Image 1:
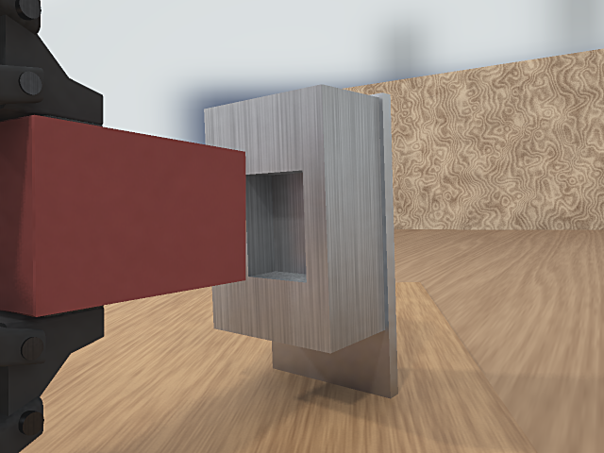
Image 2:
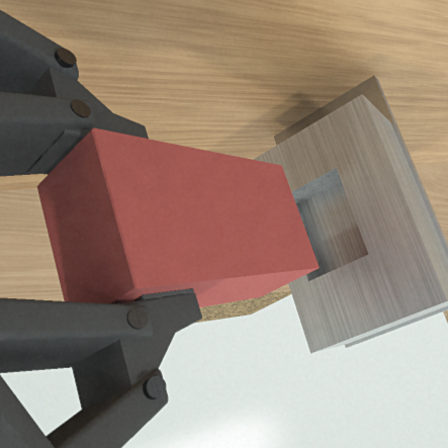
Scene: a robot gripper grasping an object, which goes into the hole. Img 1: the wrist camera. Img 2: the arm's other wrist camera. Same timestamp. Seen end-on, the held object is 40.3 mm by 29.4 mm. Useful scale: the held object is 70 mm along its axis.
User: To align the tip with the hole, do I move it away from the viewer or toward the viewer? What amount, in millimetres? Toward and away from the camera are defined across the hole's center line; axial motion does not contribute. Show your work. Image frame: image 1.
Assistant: Image 1: tip at (210, 216), hole at (274, 226)
Image 2: tip at (271, 232), hole at (322, 224)
Let g be the gap along the axis, d the offset away from image 1's camera, and s the offset downward in image 1
s ≈ -5.6 mm
In image 1 it looks 20.4 mm out along the axis: 0.68 g + 0.73 d + 0.01 s = 20.4
In image 2 it looks 17.4 mm out along the axis: 0.48 g - 0.65 d + 0.59 s = 17.4
Solving: g = 35.9 mm, d = -5.4 mm
Answer: 5.4 mm away
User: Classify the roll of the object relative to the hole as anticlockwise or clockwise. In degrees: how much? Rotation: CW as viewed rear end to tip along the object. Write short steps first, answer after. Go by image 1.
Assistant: Across its tip, its midline runs from (210, 154) to (210, 277)
Matched to the hole, that would run from (210, 154) to (211, 277)
So it's rolled about 0°
Answer: 0°
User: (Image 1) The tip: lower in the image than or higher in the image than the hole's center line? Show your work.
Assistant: Tip at (210, 216), hole at (274, 226)
Gap along the axis ≈ 35.8 mm
Pushed straight in, it lands at (283, 211)
Its miss has a component of 14.5 px toward the top of the picture
Scale that way ≈ 2.6 px/mm
Offset = 14.5 / 2.6 = 5.6 mm
Answer: Higher
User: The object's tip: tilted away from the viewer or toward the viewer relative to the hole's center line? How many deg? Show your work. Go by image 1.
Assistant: If it were straight, the object would be seen about 50° from end-on
It's seen about 41° from end-on
Its rear end leans 50 - 41 = 9° toward the viewer, so its tip points away from the viewer
Answer: 9° away
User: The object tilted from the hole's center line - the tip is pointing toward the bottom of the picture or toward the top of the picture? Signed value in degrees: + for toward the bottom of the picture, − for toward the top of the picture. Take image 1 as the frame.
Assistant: 2
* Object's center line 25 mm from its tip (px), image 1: (152, 216)
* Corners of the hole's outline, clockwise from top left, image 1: (244, 174), (302, 170), (306, 282), (248, 276)
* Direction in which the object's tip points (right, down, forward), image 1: [0.53, -0.01, 0.85]
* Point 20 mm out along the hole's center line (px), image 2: (299, 218)
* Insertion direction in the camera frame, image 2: [0.42, 0.10, 0.90]
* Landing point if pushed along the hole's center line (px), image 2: (317, 241)
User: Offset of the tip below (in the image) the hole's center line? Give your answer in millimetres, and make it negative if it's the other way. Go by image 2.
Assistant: 7.7
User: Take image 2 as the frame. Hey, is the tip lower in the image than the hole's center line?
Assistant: Yes
